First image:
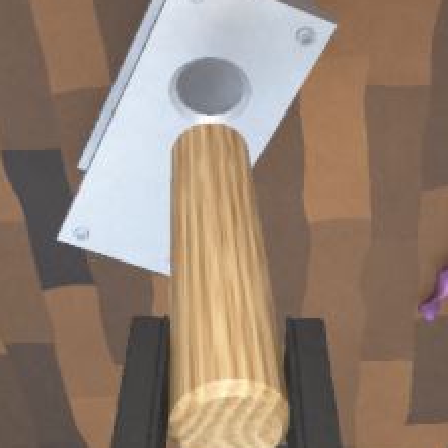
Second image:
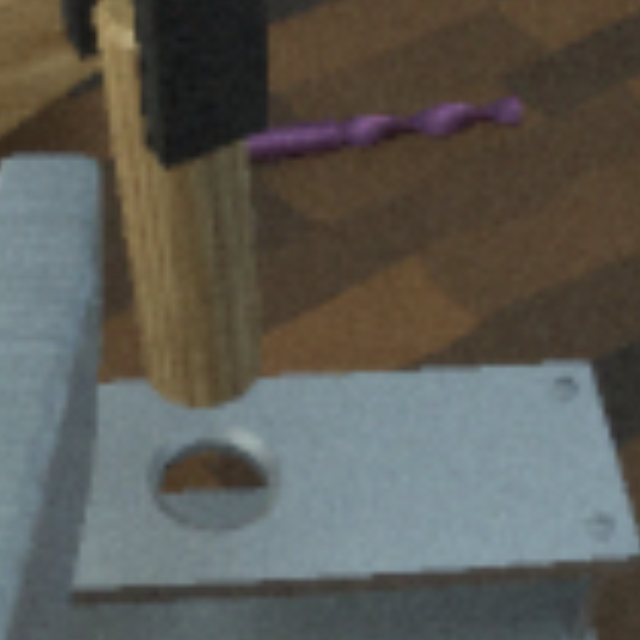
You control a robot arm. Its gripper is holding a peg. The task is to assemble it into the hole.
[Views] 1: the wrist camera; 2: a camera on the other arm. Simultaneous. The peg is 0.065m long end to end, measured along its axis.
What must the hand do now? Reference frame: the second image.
Tilt the peg's tail end 6.6° right, pivoting on its tip. Move the peg 2.6 mm right and 0.8 mm away from the camera. Then guide it straight in.
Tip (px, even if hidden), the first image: (209, 151)
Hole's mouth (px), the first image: (210, 92)
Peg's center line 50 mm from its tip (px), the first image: (224, 341)
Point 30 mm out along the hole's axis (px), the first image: (205, 174)
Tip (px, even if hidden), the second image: (204, 370)
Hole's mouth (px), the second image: (214, 477)
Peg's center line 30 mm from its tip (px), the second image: (187, 216)
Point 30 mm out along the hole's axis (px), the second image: (225, 348)
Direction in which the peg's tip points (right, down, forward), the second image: [0.10, 0.74, 0.66]
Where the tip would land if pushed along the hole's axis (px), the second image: (197, 479)
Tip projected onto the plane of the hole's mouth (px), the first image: (213, 83)
